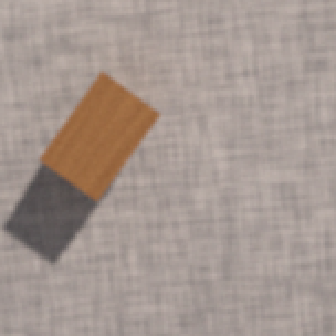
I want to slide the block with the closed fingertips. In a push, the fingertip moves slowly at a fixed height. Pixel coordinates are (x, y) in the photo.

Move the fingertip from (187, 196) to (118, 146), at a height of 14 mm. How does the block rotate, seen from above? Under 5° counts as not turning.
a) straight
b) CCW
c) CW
a
